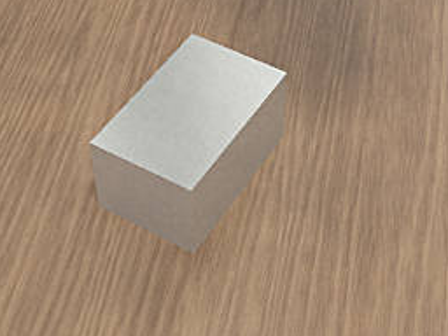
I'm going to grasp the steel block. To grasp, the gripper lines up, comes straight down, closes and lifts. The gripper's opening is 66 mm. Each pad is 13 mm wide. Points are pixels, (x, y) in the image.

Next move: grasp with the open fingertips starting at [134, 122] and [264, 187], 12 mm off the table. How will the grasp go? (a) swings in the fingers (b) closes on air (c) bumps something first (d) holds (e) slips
d
